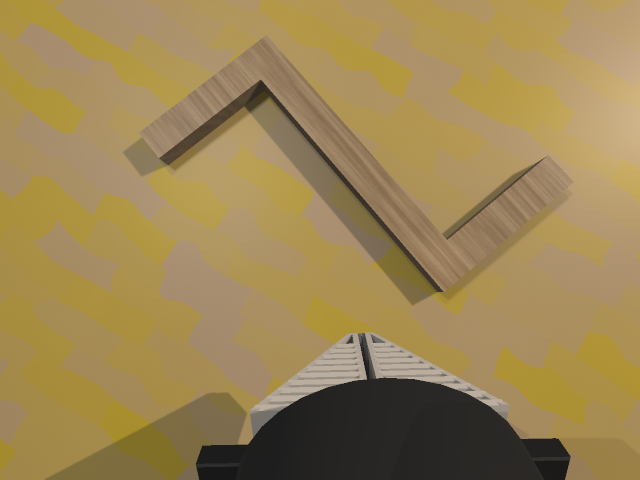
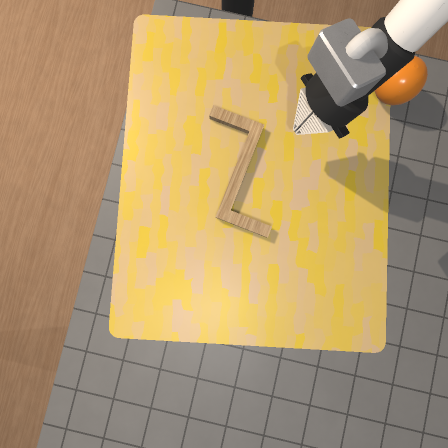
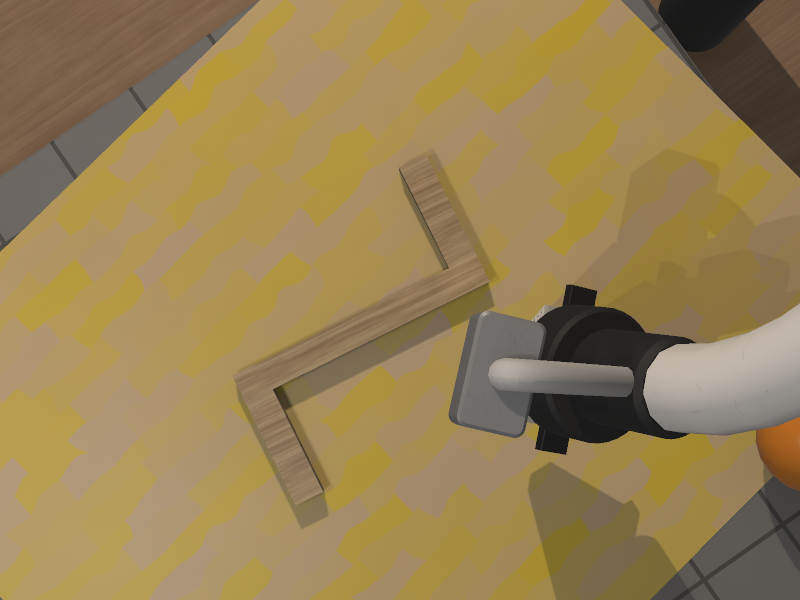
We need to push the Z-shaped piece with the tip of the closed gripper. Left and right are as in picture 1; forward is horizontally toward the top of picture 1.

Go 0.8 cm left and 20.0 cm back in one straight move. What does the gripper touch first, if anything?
The ball
